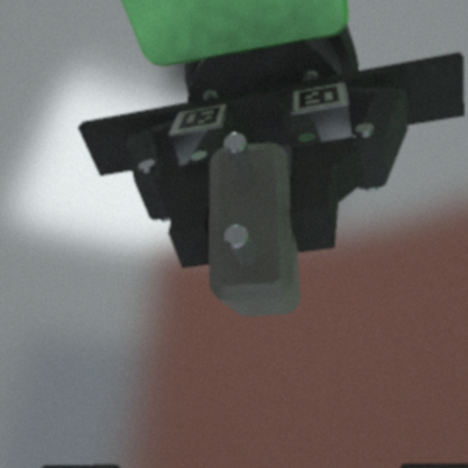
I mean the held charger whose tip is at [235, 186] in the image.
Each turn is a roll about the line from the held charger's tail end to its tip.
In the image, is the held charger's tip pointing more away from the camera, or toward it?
toward
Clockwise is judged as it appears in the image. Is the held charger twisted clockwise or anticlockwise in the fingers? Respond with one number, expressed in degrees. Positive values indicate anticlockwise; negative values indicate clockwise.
-3
